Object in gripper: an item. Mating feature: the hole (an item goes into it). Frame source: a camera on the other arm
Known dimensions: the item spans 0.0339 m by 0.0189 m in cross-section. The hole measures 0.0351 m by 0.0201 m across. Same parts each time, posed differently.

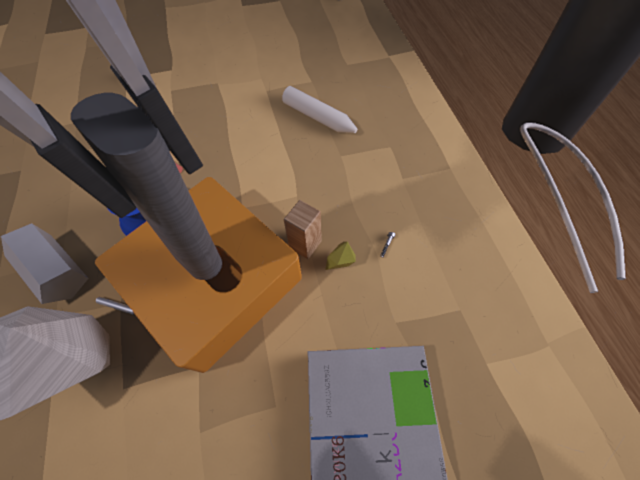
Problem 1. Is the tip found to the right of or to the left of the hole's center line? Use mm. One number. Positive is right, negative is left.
-9.2
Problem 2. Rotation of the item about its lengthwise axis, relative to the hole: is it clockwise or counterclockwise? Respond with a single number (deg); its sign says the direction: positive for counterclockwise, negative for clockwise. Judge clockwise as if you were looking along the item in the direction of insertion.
2
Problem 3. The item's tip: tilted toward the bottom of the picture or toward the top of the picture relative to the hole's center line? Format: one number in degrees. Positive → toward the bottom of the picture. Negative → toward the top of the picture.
3
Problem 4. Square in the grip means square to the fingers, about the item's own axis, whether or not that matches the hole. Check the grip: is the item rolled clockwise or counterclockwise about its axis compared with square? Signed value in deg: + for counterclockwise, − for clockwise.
9
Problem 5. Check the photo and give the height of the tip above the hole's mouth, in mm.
9.7 mm

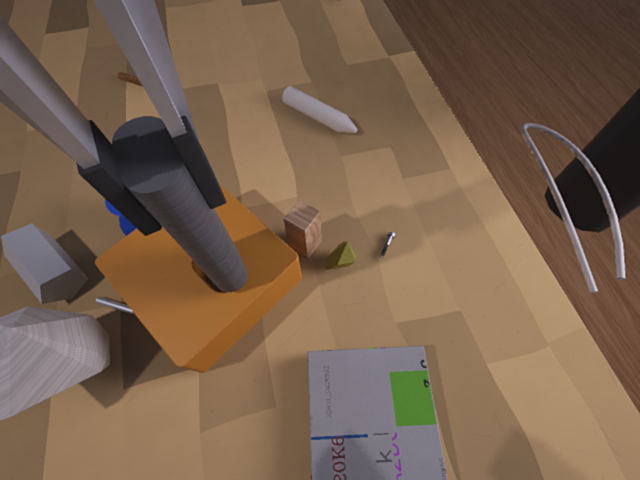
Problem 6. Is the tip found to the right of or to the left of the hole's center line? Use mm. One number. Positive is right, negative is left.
7.8
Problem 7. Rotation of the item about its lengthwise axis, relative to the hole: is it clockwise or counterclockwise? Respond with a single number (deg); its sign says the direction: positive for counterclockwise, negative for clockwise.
-20
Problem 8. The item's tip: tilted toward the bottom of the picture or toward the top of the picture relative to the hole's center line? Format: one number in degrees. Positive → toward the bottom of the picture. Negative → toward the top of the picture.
0
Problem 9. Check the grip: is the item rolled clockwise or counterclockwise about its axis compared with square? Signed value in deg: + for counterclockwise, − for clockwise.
0
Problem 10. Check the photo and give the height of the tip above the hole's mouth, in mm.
5.5 mm

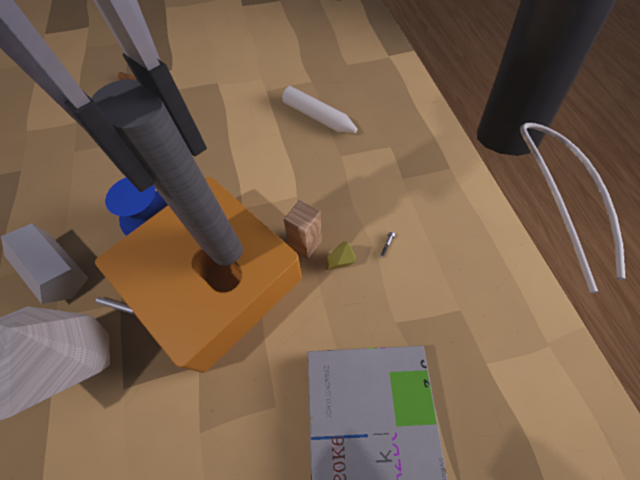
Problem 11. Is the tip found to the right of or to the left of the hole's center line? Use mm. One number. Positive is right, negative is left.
1.8
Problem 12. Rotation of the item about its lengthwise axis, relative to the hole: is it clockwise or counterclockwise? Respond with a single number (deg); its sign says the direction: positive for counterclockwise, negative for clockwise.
0
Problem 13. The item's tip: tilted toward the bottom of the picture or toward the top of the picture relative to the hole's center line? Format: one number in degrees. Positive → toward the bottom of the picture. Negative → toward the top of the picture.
6
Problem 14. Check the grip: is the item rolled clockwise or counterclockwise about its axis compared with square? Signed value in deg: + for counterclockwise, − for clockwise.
1
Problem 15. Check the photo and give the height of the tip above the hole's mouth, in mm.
5.3 mm

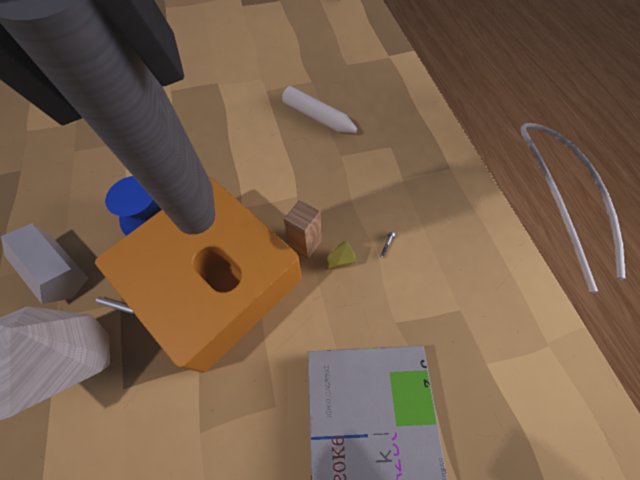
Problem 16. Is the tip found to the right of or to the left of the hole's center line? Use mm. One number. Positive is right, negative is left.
2.2
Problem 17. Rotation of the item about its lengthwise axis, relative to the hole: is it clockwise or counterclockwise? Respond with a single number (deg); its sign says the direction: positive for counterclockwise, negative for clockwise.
-34
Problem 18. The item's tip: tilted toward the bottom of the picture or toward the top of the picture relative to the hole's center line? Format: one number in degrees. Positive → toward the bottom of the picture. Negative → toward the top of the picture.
-3
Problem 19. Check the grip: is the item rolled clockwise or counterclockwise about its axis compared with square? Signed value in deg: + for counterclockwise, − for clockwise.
-7
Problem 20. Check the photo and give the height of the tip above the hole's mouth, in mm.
51.4 mm
